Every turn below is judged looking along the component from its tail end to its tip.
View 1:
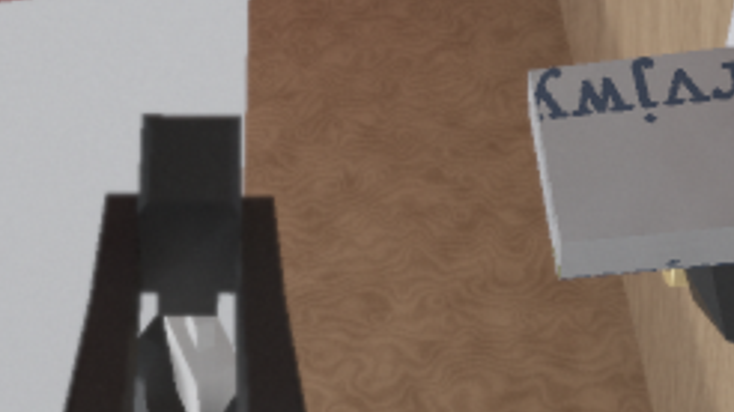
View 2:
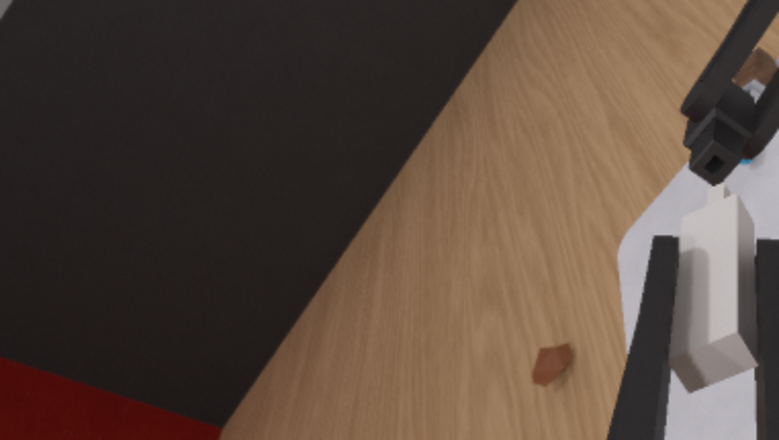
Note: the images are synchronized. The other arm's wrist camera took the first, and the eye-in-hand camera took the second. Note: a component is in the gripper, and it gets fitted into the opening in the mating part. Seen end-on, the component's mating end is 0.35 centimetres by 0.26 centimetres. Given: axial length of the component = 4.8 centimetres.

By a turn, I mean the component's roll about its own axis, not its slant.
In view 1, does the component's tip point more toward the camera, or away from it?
Toward
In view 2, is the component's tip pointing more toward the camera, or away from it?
Away
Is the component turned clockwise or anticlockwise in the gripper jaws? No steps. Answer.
Anticlockwise
